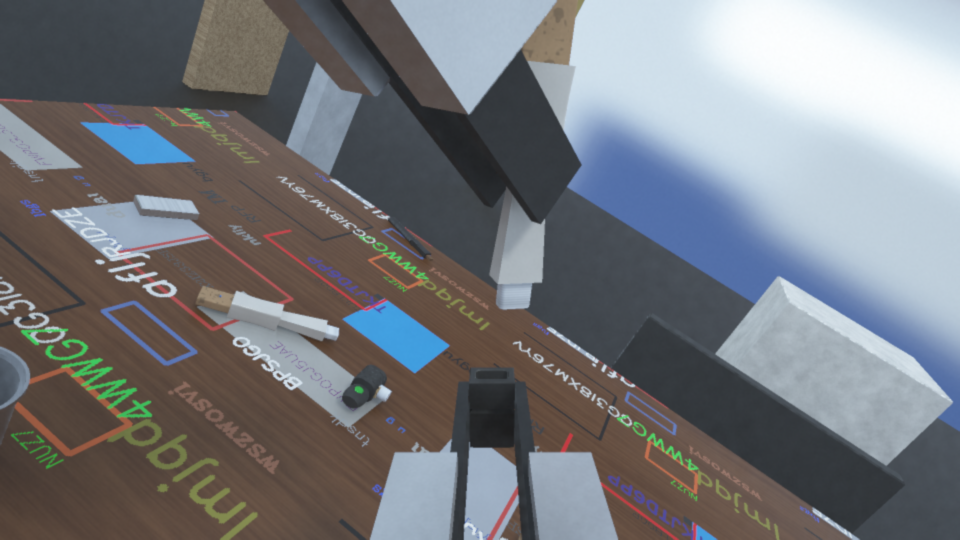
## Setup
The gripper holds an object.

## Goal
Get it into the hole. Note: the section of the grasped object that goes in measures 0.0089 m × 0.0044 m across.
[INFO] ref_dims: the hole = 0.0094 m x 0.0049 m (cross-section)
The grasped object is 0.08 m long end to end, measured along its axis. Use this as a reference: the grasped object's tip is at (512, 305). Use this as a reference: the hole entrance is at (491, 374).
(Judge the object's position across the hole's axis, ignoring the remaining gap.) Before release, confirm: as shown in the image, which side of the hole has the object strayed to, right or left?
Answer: Right

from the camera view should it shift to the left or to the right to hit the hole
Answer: to the left

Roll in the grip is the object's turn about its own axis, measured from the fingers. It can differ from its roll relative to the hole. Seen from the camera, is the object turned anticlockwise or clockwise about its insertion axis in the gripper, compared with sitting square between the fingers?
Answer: Clockwise

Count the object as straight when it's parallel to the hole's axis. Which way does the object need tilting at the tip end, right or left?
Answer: Right

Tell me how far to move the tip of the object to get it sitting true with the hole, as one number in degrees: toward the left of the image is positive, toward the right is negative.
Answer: -5.4°

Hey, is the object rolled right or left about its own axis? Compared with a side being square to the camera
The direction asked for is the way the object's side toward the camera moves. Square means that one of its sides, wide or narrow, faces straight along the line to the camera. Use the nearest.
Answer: Right

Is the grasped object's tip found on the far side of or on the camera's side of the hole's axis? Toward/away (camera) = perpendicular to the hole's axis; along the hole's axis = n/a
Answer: Camera's side

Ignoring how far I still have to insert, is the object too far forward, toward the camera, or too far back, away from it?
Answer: It's too far forward.

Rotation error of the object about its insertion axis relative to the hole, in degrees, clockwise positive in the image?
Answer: -19.6
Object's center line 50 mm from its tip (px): (534, 118)
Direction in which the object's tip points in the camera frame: [-0.10, 0.94, 0.33]
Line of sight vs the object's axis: 67.0°
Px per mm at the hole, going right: 3.4
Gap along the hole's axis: 23 mm
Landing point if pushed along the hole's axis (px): (511, 378)
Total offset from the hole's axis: 6 mm
